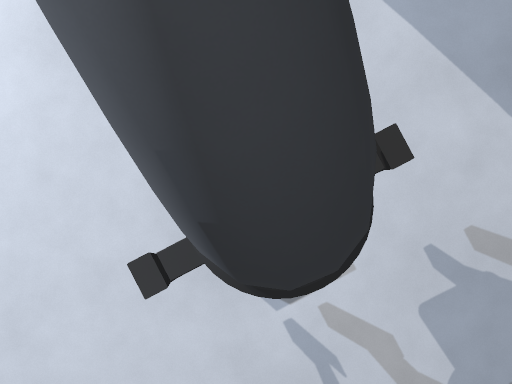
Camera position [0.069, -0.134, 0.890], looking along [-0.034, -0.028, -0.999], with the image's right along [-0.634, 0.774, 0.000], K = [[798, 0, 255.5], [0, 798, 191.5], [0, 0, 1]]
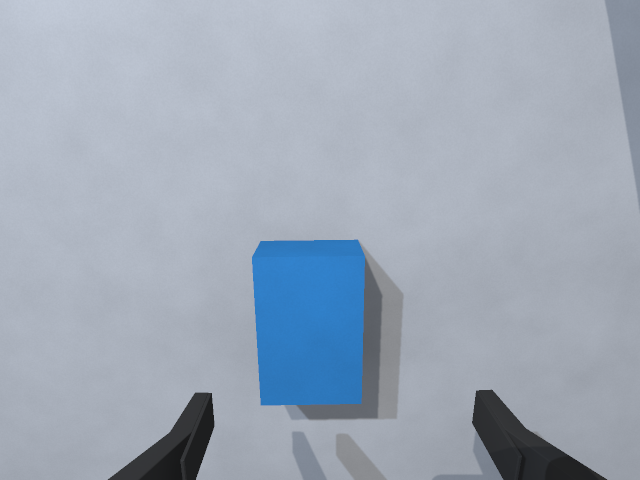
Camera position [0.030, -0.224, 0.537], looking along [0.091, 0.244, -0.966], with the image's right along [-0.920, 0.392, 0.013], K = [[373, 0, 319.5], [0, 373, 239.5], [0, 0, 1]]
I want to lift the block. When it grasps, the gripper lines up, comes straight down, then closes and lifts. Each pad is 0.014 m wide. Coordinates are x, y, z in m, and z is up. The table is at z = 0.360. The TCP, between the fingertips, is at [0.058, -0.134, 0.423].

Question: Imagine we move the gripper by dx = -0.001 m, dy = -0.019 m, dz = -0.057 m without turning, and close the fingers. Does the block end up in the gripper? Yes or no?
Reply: Yes
